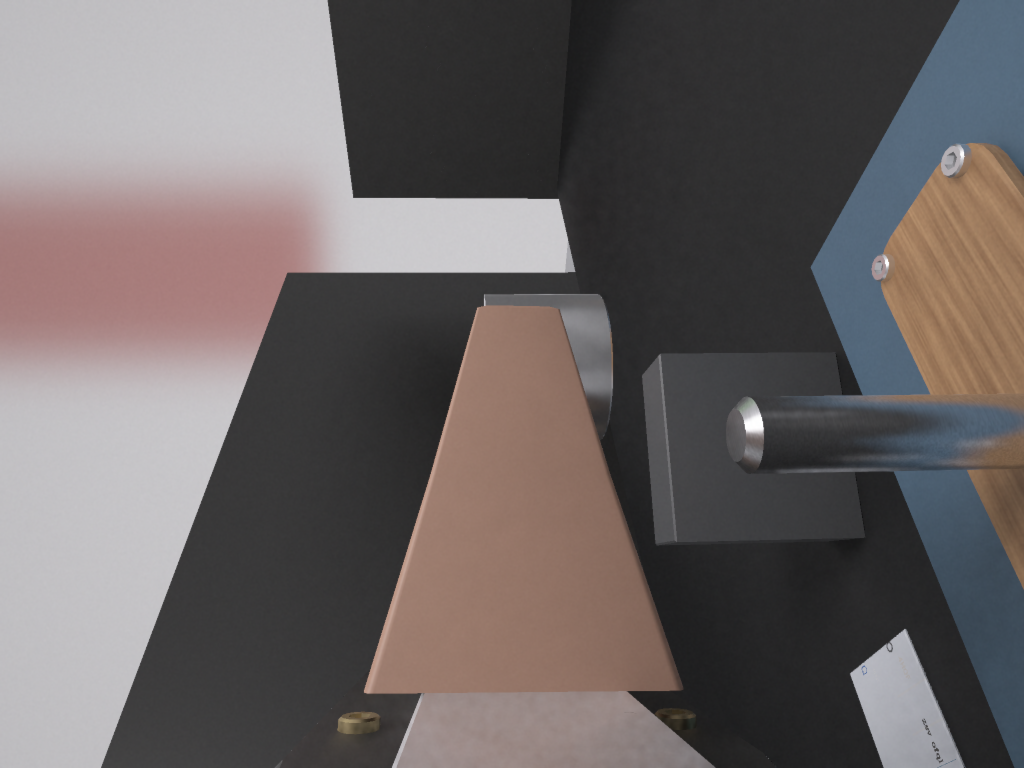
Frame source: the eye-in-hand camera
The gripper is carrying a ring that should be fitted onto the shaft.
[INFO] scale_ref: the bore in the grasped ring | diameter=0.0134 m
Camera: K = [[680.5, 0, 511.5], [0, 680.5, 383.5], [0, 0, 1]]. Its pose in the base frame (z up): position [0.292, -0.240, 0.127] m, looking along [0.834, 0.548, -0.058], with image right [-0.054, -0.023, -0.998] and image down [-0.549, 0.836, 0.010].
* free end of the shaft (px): [735, 435]
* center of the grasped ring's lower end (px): [598, 367]
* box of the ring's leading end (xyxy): [586, 294, 613, 440]
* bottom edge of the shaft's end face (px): [736, 461]
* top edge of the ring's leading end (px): [597, 295]
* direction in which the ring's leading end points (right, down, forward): [1.00, -0.01, 0.06]
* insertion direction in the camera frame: [1.00, -0.01, 0.06]
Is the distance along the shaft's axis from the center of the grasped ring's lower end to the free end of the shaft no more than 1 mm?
no
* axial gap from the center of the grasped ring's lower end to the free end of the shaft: 22.0 mm
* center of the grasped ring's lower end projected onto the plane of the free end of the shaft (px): [728, 366]
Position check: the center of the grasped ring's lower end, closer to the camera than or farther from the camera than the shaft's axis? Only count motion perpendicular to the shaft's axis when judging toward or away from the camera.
farther
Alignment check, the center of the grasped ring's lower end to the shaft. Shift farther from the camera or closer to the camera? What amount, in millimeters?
2.5 mm closer
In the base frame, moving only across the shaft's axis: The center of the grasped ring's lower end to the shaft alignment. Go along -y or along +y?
+y
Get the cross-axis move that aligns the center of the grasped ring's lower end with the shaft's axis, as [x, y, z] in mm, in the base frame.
[-8.5, 7.9, 0.0]
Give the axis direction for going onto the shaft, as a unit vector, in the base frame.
[0.00, 0.00, -1.00]
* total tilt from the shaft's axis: 0°
